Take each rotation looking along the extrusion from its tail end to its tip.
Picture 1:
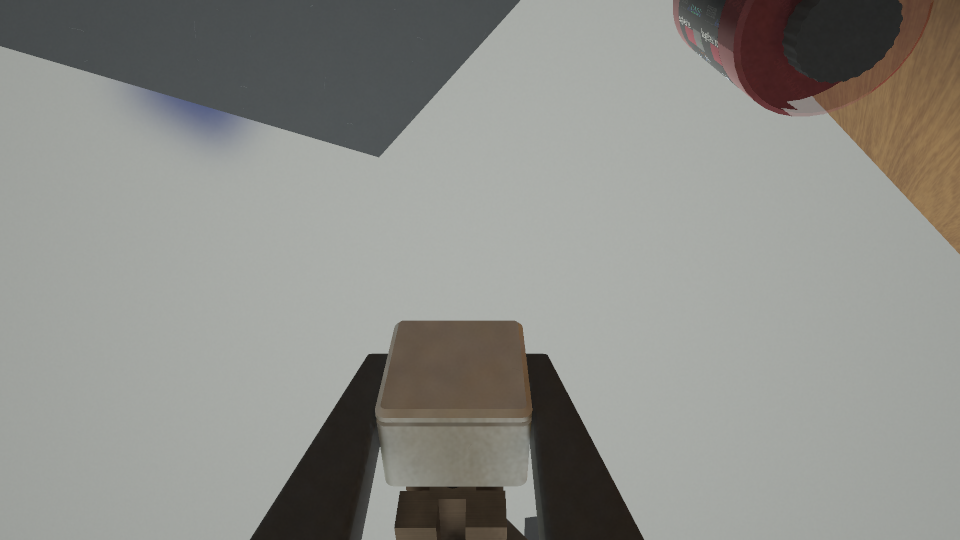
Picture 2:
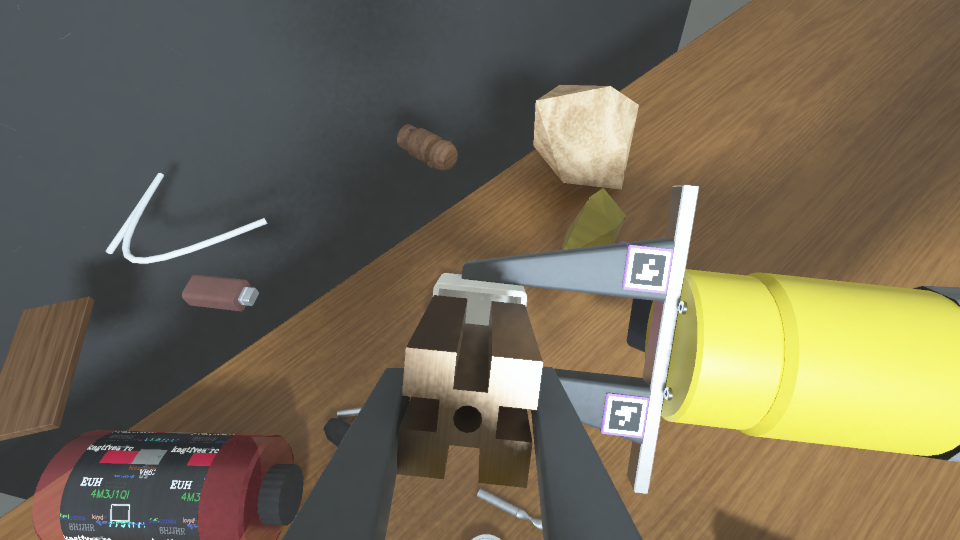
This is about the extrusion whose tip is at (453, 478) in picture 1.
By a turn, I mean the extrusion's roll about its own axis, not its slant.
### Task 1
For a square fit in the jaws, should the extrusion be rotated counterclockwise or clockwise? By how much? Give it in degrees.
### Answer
Counterclockwise, 7°
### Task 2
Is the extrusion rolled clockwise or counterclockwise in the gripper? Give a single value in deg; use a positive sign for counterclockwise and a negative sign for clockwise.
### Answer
-7
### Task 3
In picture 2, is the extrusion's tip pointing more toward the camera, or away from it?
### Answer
Away
